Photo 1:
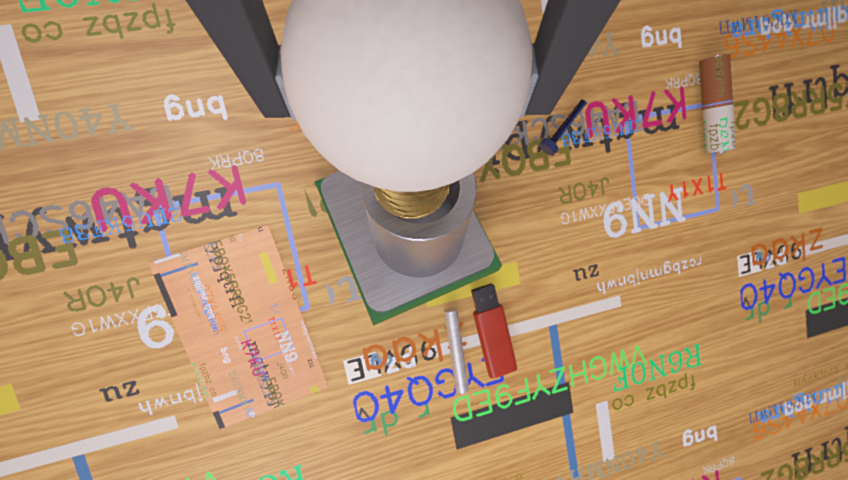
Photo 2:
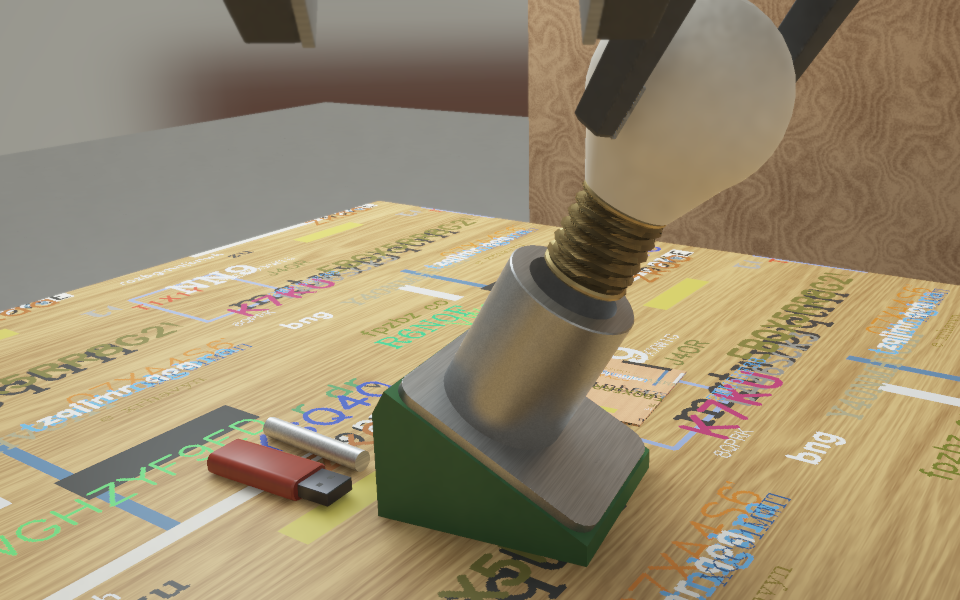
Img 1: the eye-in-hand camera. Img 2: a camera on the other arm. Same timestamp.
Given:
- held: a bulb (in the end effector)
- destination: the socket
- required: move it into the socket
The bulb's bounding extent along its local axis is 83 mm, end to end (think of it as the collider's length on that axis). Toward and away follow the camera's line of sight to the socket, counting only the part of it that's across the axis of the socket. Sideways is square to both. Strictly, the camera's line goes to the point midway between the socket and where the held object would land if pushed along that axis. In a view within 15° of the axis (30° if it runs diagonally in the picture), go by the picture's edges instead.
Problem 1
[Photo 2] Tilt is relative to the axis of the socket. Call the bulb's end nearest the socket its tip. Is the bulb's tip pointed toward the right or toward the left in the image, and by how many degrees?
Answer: Toward the right, 2°
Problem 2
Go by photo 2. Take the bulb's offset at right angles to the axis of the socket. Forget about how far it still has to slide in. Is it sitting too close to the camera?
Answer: No
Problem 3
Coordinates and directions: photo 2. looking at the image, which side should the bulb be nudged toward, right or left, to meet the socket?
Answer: left
